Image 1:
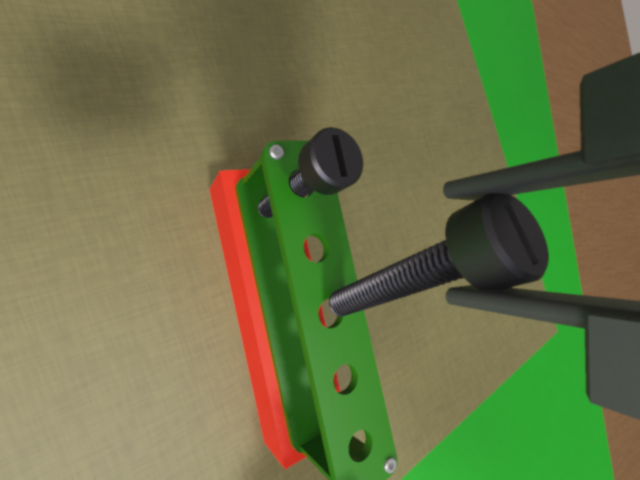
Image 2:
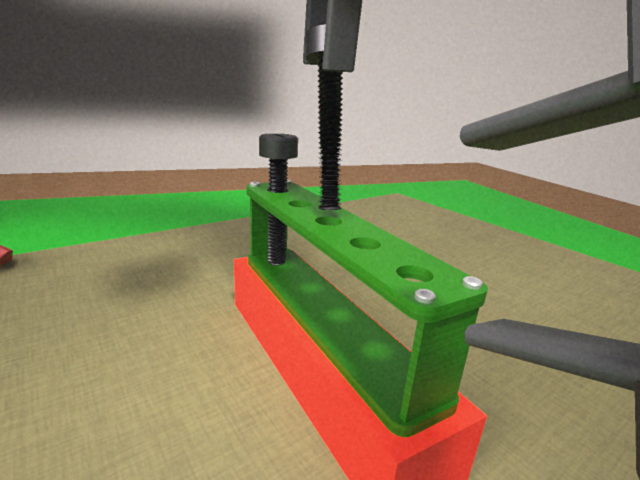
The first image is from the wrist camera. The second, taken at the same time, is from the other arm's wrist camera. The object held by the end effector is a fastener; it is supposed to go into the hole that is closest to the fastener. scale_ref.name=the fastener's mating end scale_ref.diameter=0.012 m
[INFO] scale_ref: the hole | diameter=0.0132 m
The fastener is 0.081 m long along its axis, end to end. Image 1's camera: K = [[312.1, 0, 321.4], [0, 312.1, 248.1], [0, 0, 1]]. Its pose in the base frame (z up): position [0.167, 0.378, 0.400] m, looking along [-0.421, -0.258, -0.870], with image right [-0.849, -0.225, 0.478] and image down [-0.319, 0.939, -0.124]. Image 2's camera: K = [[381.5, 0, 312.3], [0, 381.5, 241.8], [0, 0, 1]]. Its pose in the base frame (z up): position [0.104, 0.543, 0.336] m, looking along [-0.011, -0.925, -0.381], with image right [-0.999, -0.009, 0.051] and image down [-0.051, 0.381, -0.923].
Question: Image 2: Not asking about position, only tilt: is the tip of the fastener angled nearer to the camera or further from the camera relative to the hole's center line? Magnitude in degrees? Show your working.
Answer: If it were straight, the fastener would be seen about 73° from end-on
It's seen about 85° from end-on
Its rear end leans 85 - 73 = 12° further from the camera, so its tip points nearer to the camera
So: nearer, 12 degrees
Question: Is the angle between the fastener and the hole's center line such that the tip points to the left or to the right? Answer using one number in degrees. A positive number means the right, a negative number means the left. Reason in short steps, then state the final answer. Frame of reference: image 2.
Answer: Tip at [330, 209]
50 mm back along its center line: [330, 102]
If it were straight, that would be at [337, 101]
The difference has a component of 7.5 px to the left
At about 2.19 px/mm, that's 7.5 / 2.19 = 3.4 mm
Its rear end leans asin(3.4 / 50) = 4° that way, so its tip points to the right
So: +4
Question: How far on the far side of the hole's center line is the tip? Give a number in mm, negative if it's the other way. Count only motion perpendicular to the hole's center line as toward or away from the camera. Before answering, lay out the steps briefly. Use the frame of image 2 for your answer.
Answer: Image 2: tip at [330, 209], hole at [328, 220]
Image 1: tip at [339, 303], hole at [331, 313]
Let g be the gap along the axis, d the offset away from image 2's camera, and s the offset to the right in image 2
s ≈ 0.3 mm
In image 2 it looks 5.9 mm out along the axis: 0.95 g + 0.33 d = 5.9
In image 1 it looks -4.7 mm across the axis (down is positive): -0.98 d + 0.19 s = -4.7
Solving: g = 4.5 mm, d = 4.9 mm
So: +4.9
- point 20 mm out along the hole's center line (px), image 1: [356, 316]
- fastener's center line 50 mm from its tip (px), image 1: [422, 271]
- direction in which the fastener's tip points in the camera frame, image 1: [-0.47, 0.34, 0.81]
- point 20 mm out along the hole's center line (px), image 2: [331, 180]
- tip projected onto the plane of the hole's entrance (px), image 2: [329, 217]
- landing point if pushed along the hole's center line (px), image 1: [334, 303]
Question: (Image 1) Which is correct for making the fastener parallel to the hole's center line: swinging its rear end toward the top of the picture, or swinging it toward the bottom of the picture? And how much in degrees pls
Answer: down, 13 degrees
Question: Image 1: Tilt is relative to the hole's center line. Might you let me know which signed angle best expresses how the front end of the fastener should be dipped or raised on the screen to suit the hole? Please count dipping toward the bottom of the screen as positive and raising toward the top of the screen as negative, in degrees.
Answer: -13°
